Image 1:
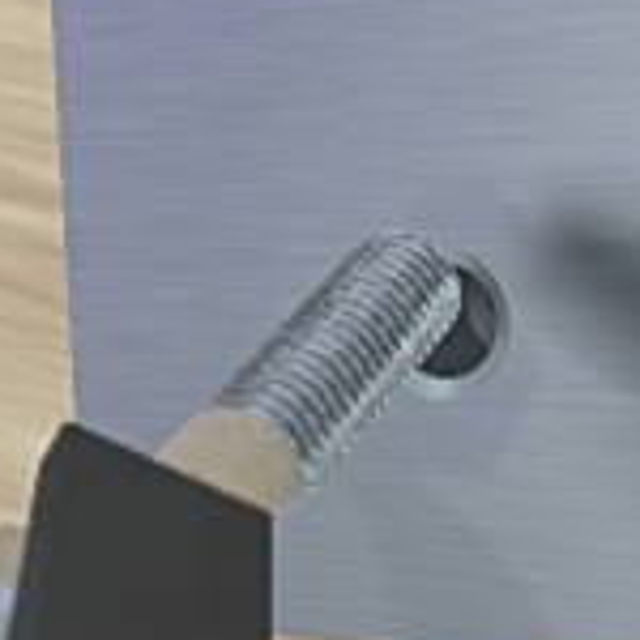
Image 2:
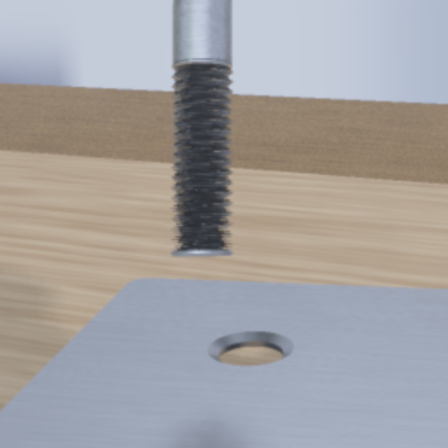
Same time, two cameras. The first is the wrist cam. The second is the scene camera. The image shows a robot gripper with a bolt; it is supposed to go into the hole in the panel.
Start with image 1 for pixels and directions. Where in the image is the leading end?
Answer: (405, 283)

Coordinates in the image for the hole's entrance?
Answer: (437, 322)

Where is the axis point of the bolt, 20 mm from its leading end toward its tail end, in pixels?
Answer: (317, 381)

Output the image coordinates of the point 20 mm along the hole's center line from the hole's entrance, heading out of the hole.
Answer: (343, 348)

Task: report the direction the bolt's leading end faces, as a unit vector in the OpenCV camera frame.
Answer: [0.51, -0.48, 0.71]

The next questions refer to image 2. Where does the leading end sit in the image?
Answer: (202, 255)

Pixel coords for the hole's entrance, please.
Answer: (250, 347)

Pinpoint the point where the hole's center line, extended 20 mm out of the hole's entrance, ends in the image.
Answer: (247, 247)

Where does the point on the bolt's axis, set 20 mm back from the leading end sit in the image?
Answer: (202, 148)

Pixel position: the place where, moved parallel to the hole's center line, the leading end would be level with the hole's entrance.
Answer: (205, 360)

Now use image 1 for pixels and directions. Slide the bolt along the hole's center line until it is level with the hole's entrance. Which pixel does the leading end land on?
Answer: (498, 261)

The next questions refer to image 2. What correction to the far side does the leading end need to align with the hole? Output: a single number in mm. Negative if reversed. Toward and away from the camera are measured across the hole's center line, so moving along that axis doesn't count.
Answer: 4.5

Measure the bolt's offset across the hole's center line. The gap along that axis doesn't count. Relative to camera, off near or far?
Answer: Near

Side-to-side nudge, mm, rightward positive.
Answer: 8.6 mm

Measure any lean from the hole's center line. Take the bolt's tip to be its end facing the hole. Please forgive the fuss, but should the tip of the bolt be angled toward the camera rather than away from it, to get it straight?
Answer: No

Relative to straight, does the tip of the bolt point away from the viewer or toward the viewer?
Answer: toward
